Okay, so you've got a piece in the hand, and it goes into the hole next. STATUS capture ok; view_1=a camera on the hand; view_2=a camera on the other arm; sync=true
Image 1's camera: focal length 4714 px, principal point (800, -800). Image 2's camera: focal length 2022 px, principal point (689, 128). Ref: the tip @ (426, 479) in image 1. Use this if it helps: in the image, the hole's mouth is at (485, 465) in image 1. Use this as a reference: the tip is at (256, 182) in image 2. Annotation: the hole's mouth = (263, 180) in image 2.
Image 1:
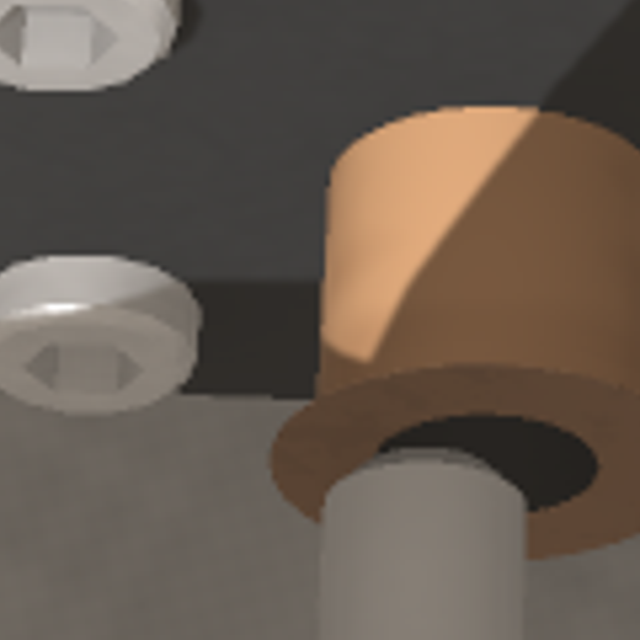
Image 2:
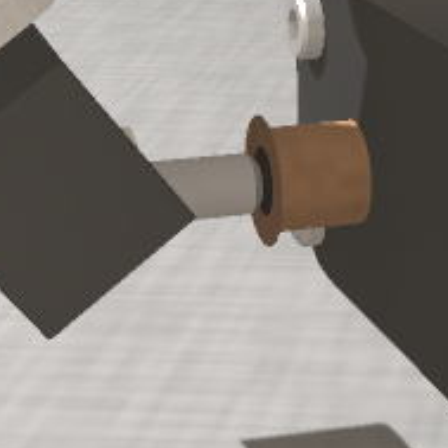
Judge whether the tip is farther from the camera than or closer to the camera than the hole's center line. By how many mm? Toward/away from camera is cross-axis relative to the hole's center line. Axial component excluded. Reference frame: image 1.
farther, 0.6 mm
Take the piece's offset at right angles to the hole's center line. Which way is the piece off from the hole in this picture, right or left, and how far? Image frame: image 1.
Left, 1.6 mm
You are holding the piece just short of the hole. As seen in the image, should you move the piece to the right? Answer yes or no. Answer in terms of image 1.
Yes
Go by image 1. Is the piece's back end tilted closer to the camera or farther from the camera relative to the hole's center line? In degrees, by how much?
0°
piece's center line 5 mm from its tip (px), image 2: (200, 188)
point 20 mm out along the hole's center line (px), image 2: (29, 204)
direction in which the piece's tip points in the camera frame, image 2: [0.89, -0.08, 0.46]
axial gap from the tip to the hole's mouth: 0.2 mm
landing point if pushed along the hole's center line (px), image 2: (258, 182)
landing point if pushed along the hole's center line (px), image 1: (426, 474)
